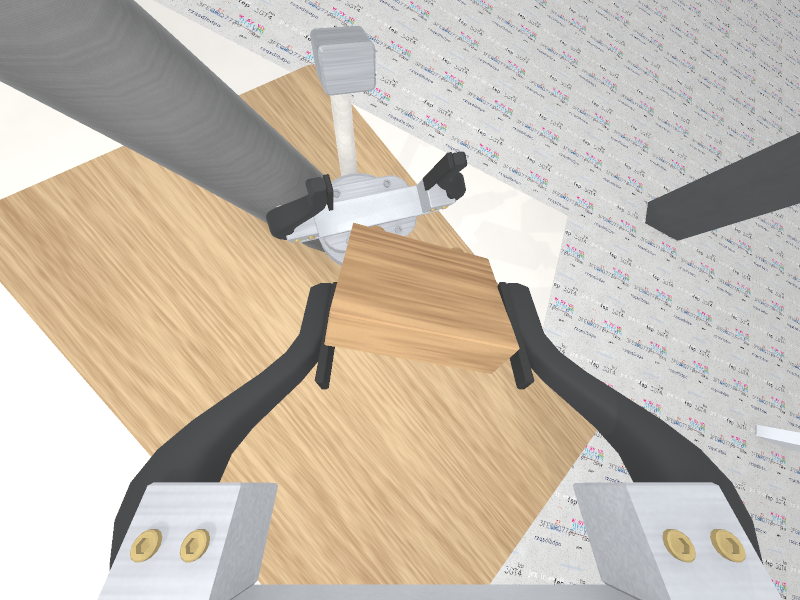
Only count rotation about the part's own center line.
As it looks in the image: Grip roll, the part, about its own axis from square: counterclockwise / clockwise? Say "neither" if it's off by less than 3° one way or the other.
clockwise
